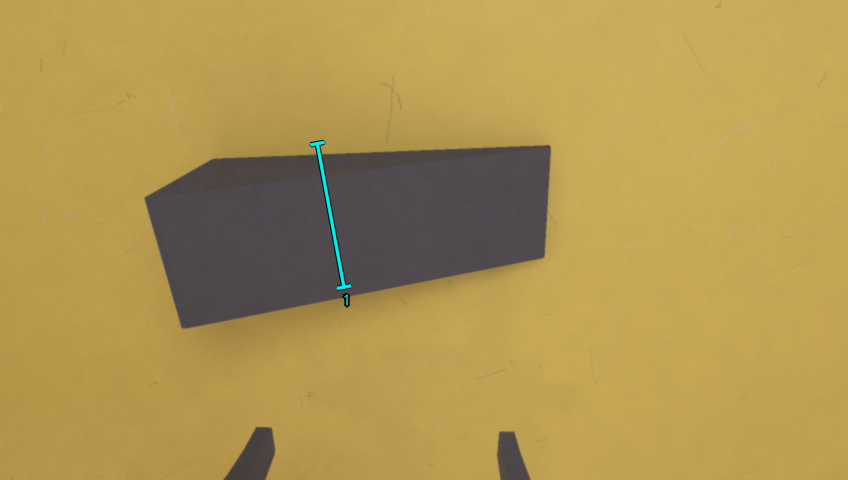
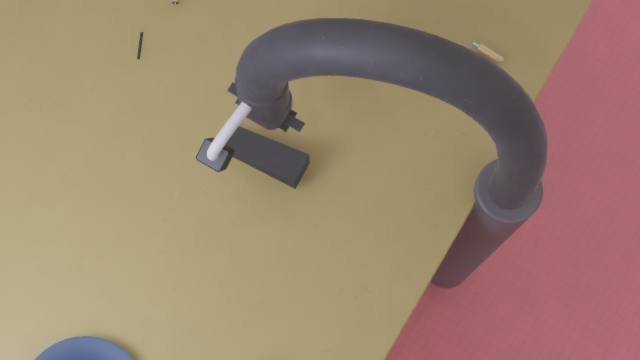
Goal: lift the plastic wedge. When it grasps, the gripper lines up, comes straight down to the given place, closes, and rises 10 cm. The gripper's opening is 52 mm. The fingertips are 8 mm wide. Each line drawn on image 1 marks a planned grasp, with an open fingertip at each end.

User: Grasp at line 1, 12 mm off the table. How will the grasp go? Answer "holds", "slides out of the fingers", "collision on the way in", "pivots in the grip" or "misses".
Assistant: holds
